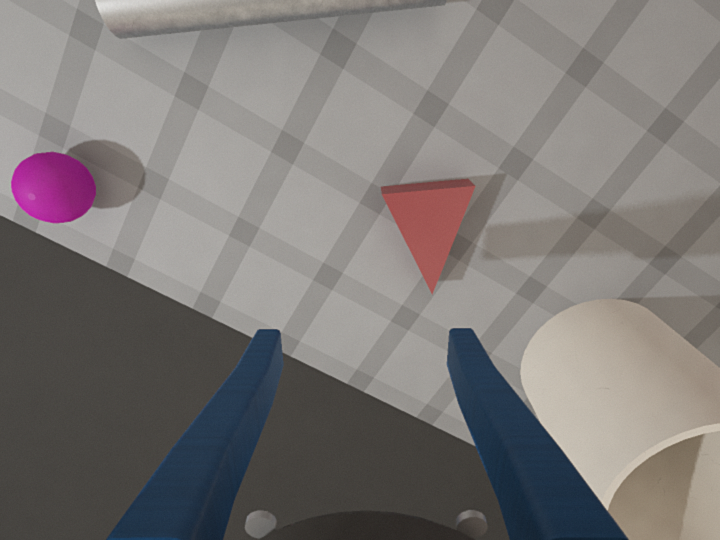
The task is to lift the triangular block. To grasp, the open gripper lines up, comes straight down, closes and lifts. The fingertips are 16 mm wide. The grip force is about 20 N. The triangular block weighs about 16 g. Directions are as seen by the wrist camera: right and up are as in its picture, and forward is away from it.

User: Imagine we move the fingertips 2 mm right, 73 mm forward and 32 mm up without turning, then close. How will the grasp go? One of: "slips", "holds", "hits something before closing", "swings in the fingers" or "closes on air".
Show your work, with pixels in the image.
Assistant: Open fingertips: (309, 261) and (423, 260)
Their height above the table: 6 mm
Way in: a finger hits the triangular block at (429, 252).
Answer: hits something before closing

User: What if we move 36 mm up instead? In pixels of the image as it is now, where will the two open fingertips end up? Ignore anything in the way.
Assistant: (282, 246) and (447, 245)

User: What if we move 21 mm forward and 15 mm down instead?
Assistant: (291, 378) and (437, 377)
